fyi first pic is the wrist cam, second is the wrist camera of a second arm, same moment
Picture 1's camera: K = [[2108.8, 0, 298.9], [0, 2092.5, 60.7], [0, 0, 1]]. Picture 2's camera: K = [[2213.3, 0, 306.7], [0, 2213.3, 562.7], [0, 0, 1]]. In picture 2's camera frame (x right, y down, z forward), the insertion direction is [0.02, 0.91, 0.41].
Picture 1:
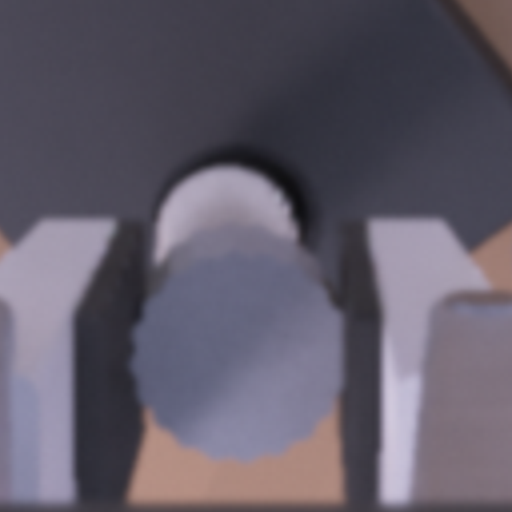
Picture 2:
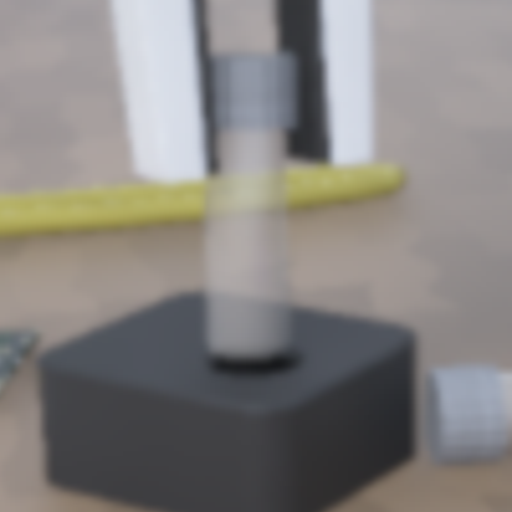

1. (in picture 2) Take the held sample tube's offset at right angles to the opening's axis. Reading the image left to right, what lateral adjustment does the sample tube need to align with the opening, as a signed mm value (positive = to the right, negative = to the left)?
+0.9 mm
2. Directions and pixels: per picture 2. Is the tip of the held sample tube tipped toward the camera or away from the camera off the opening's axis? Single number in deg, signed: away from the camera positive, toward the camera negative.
-8
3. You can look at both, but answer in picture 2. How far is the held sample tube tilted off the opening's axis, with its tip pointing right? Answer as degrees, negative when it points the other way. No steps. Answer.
-1
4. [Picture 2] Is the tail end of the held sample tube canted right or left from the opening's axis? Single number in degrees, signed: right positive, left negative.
1
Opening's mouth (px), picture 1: [237, 224]
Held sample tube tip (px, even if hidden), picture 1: [225, 232]
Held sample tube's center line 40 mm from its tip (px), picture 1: [239, 350]
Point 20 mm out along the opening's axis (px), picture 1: [230, 305]
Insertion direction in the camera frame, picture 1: [0.00, -0.25, 0.97]
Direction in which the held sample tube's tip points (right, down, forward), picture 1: [-0.06, -0.12, 0.99]
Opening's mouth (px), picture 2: [253, 359]
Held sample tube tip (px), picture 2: [247, 349]
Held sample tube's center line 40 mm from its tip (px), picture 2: [244, 69]
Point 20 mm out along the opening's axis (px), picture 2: [250, 226]
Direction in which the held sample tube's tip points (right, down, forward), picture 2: [0.00, 0.96, 0.27]
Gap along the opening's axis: 1.8 mm
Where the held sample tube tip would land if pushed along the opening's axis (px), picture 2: [248, 360]
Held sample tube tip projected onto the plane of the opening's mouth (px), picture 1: [226, 226]
